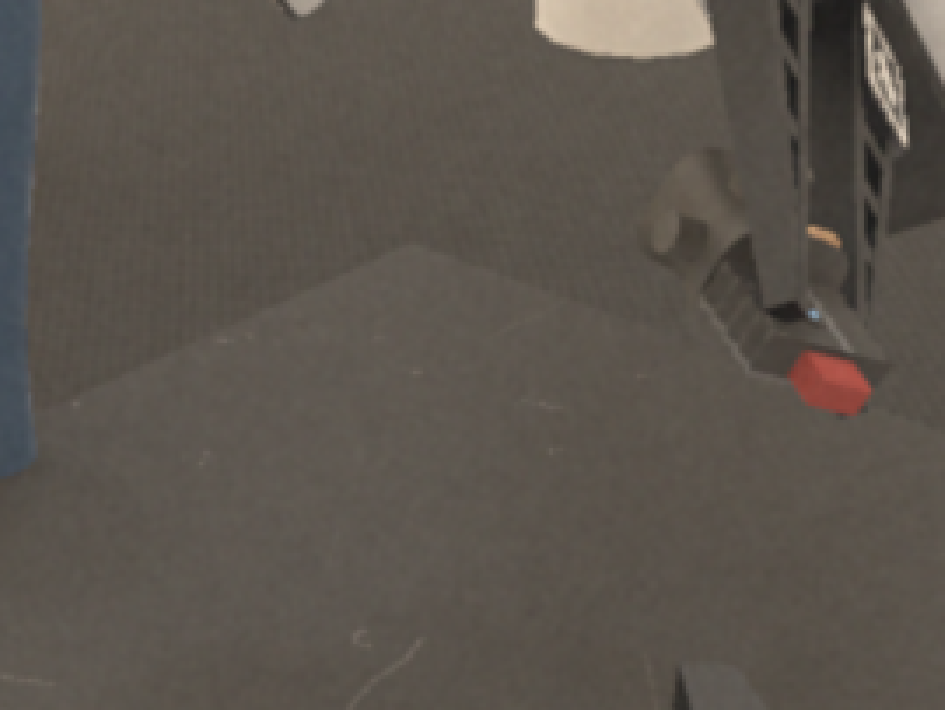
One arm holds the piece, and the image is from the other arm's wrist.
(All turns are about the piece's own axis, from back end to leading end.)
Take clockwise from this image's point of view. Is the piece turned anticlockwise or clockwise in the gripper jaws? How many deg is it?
anticlockwise, 30 degrees
